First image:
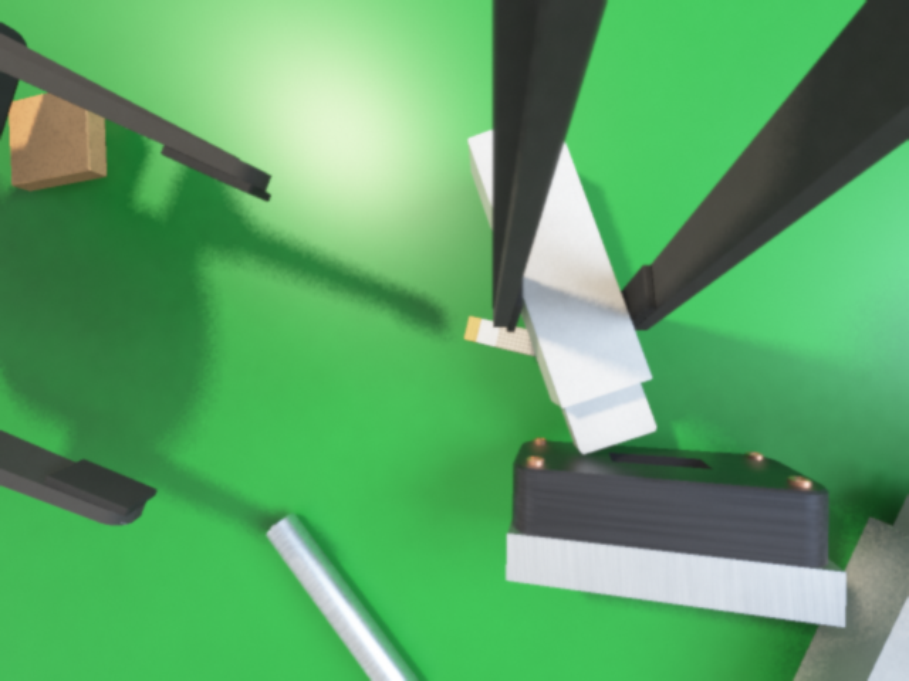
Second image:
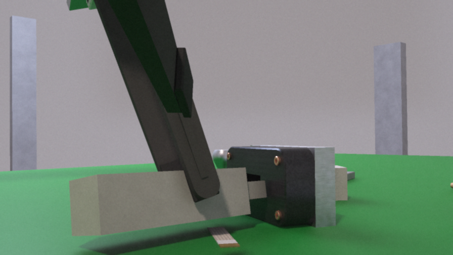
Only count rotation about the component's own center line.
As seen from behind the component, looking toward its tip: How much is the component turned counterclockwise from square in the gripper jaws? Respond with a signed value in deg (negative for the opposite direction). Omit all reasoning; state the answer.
-3.0
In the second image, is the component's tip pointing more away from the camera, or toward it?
away
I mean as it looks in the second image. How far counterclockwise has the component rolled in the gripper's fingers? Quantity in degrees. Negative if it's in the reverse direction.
-3.0
